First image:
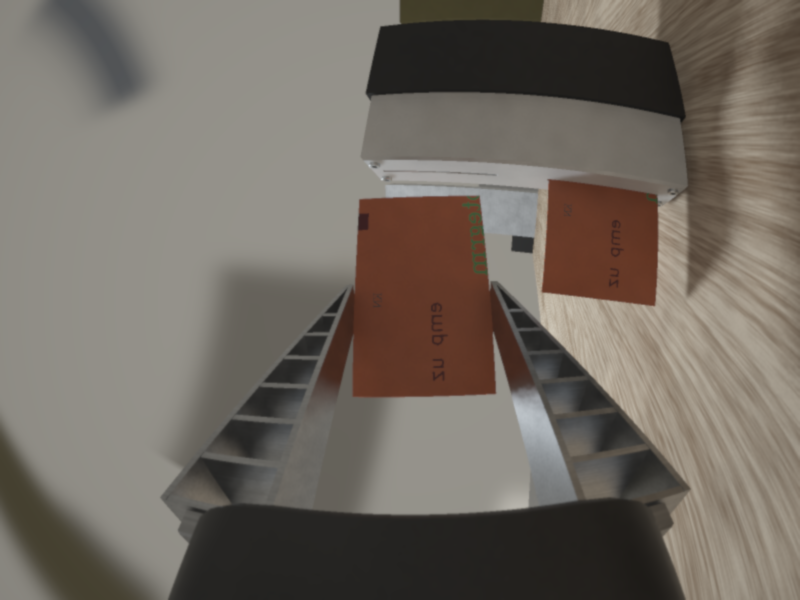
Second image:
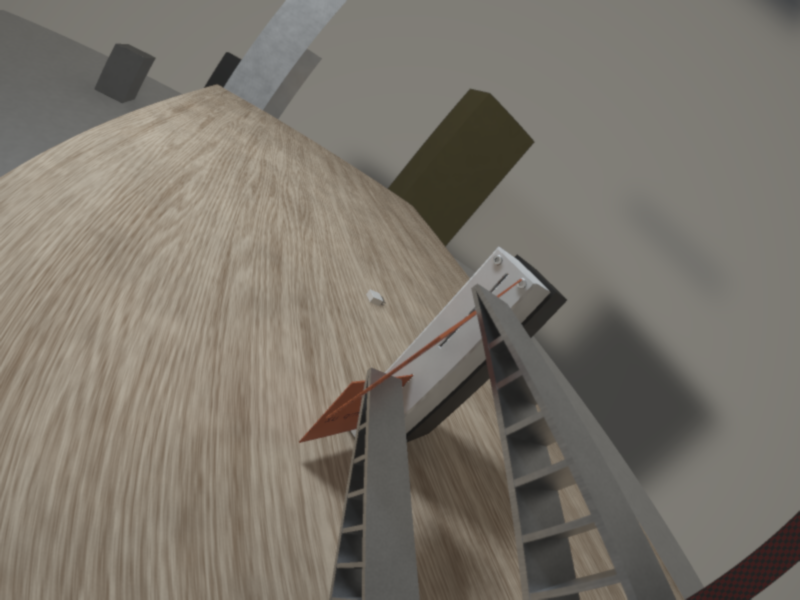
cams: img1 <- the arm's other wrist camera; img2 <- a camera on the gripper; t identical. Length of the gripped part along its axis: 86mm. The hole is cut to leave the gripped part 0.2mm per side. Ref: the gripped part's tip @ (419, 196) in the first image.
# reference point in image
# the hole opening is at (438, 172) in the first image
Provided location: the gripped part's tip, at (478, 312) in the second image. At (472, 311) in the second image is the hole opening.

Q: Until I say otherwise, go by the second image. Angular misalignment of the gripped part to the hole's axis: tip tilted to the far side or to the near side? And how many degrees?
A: 5 deg to the far side
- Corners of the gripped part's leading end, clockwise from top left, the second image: (441, 338), (518, 280), (520, 281), (442, 340)
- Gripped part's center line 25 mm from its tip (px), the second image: (458, 326)
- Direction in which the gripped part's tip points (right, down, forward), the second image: [0.50, -0.21, 0.84]
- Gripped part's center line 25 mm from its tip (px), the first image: (421, 246)
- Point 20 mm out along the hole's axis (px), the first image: (434, 212)
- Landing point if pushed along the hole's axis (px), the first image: (423, 165)
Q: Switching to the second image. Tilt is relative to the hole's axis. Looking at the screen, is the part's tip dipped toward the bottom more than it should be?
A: No
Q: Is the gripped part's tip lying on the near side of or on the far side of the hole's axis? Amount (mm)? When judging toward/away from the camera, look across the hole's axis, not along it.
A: 9.6 mm to the near side
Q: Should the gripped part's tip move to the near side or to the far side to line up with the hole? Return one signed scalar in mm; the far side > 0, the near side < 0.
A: +9.6
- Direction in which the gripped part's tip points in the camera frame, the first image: [-0.01, -0.95, 0.30]
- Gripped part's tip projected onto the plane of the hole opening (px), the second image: (489, 314)
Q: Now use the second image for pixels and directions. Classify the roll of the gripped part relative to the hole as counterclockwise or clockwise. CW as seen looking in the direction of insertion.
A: Clockwise
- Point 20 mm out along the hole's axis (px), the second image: (456, 308)
